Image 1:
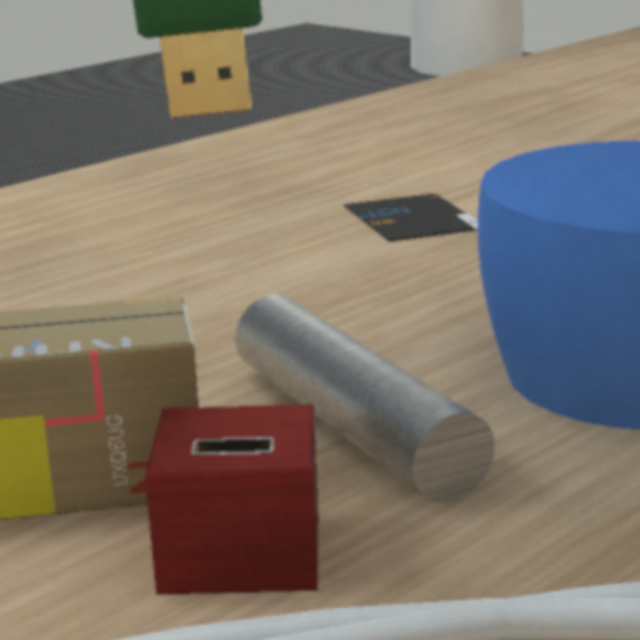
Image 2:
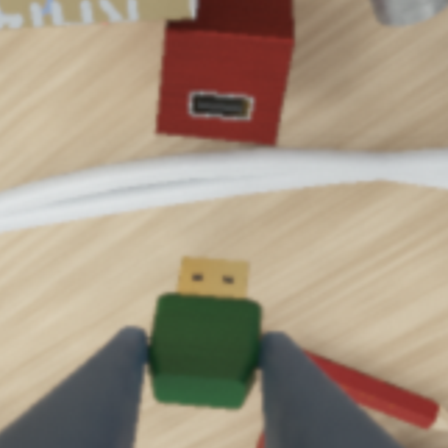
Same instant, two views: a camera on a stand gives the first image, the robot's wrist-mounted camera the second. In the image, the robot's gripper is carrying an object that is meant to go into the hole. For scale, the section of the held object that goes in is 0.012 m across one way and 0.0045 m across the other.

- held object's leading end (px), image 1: (211, 111)
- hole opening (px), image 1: (232, 446)
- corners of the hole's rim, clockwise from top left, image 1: (196, 440), (271, 438), (270, 451), (193, 453)
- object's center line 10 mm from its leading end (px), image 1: (202, 42)
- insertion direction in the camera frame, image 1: [0.03, 0.90, 0.43]
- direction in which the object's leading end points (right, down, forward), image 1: [0.09, 0.90, 0.43]
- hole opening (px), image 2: (220, 105)
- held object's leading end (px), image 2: (215, 267)
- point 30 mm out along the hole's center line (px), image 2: (217, 189)
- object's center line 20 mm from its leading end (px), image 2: (204, 344)
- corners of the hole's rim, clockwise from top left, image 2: (192, 93), (251, 98), (248, 118), (190, 112)
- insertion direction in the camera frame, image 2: [0.09, -0.69, 0.72]
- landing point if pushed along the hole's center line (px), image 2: (221, 101)
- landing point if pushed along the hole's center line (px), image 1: (233, 443)
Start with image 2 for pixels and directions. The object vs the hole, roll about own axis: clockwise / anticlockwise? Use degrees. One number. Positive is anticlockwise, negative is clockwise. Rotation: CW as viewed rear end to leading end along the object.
5
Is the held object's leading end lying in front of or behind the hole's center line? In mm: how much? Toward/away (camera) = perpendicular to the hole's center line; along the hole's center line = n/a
in front, 1.0 mm
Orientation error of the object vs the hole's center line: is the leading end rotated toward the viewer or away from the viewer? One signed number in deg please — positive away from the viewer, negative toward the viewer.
0
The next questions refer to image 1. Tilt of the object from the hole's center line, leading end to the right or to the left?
right
